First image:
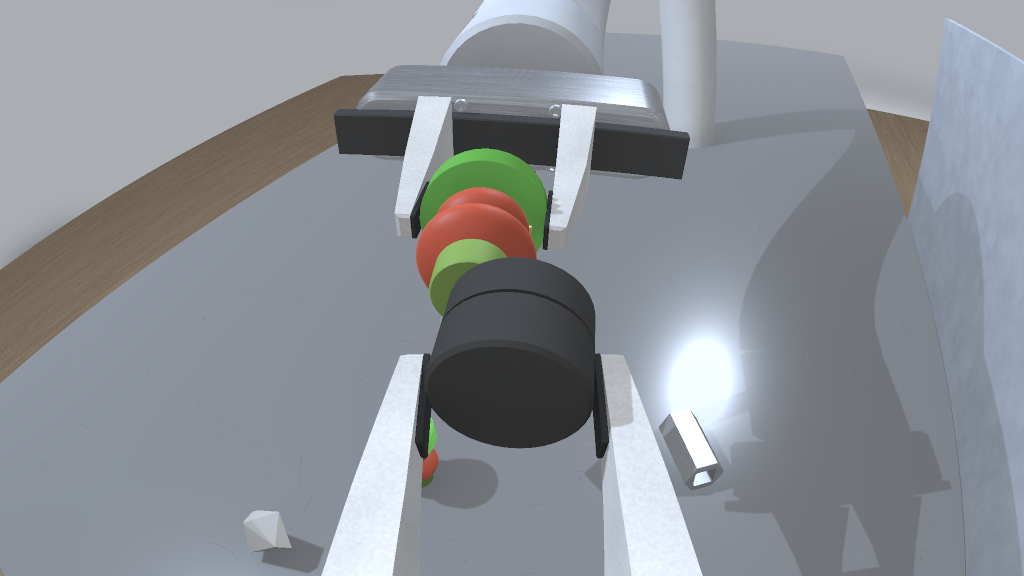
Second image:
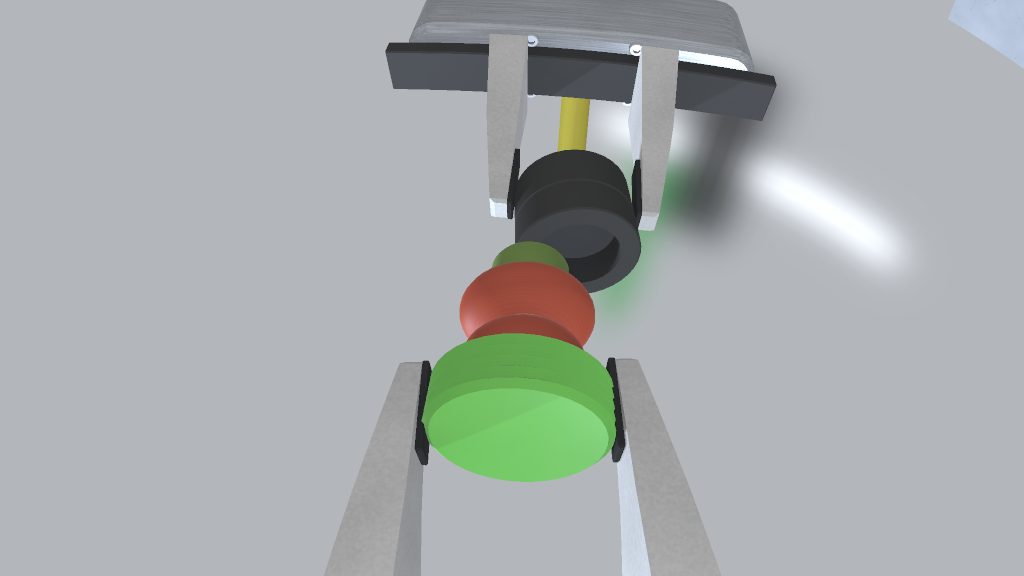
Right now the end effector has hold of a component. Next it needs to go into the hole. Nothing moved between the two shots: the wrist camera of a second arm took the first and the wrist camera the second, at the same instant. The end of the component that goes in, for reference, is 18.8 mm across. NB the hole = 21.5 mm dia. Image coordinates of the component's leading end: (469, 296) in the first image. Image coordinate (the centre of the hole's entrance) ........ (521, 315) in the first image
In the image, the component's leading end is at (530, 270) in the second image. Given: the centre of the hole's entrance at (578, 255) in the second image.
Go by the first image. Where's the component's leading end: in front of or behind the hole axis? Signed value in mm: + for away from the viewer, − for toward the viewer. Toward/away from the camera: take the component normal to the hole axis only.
2.6
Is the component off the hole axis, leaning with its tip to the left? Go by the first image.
No
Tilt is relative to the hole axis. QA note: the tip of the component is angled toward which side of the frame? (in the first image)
Right
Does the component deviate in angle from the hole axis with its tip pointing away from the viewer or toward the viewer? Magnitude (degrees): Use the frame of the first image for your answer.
Toward, 7°
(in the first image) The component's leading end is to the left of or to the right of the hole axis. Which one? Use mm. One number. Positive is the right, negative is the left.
-12.0
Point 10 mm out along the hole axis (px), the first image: (525, 285)
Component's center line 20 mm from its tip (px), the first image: (477, 251)
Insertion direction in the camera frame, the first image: [-0.12, 0.64, -0.76]
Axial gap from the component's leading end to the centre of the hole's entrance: 5.4 mm
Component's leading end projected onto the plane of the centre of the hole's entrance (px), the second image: (529, 254)
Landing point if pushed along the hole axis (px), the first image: (464, 312)
